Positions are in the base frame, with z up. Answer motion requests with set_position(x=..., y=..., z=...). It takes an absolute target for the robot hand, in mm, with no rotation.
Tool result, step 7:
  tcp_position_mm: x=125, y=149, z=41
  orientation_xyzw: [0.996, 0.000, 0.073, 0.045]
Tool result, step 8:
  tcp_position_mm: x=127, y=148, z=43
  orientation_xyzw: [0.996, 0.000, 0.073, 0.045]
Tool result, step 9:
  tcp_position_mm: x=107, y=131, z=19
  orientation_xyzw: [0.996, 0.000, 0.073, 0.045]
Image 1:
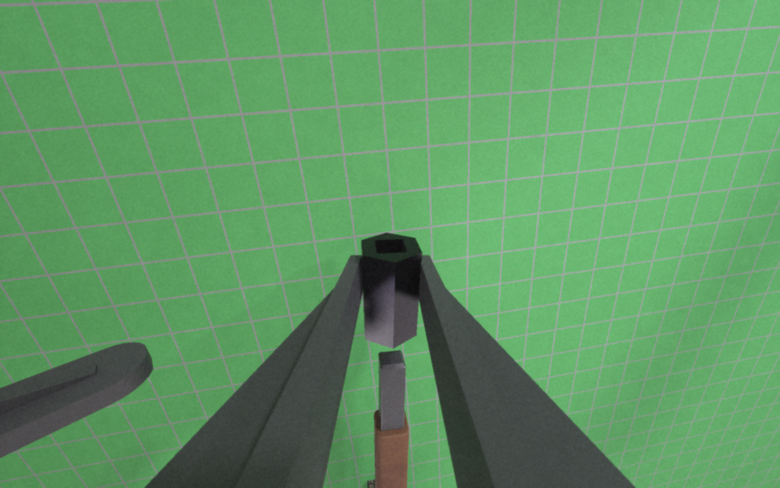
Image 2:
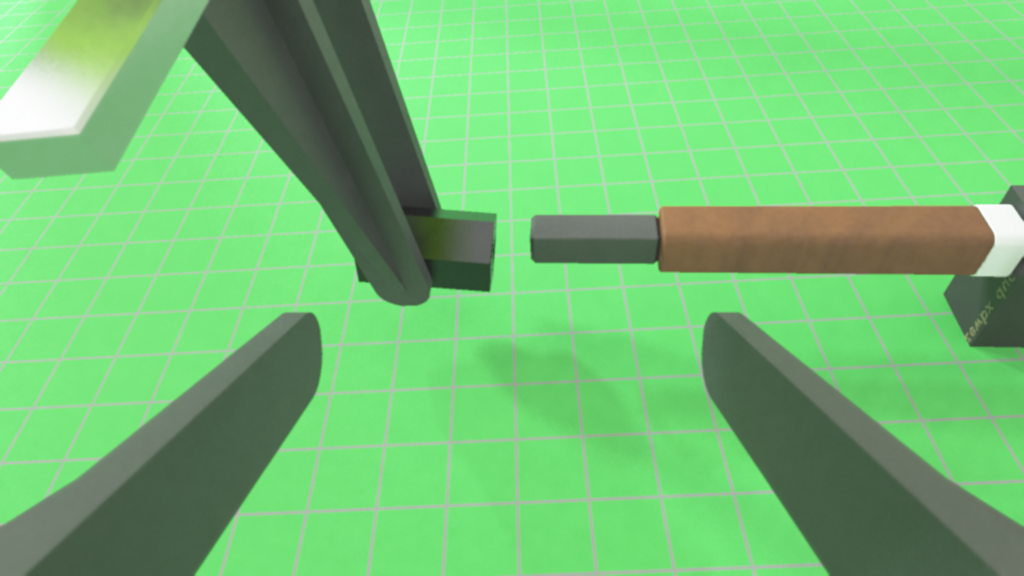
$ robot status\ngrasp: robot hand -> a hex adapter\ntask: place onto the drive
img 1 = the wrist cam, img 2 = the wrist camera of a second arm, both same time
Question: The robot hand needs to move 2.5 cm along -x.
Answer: set_position(x=82, y=131, z=19)
